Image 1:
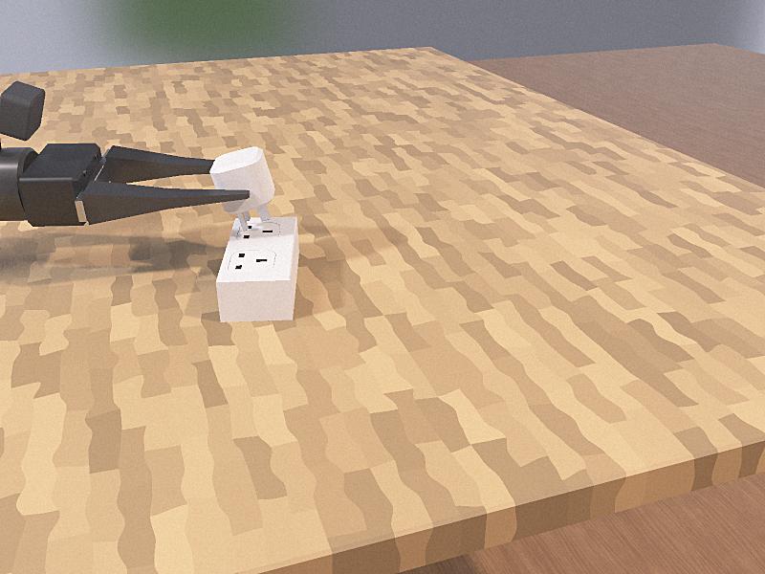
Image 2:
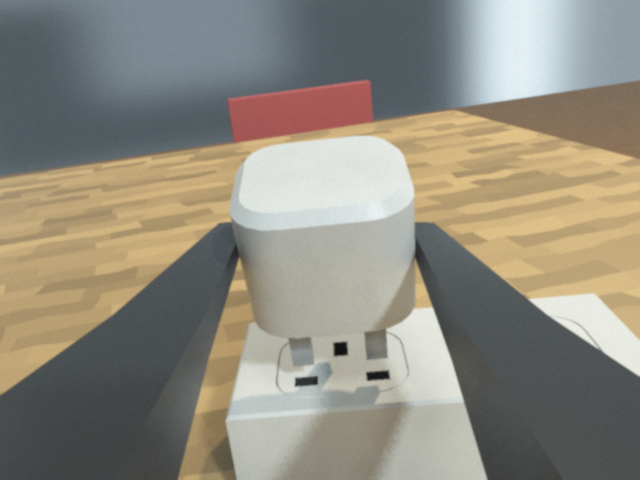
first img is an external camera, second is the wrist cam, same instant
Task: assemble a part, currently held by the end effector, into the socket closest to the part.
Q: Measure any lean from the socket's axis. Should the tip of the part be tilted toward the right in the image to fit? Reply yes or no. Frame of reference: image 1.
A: no

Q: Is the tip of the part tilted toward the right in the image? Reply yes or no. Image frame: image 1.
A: yes
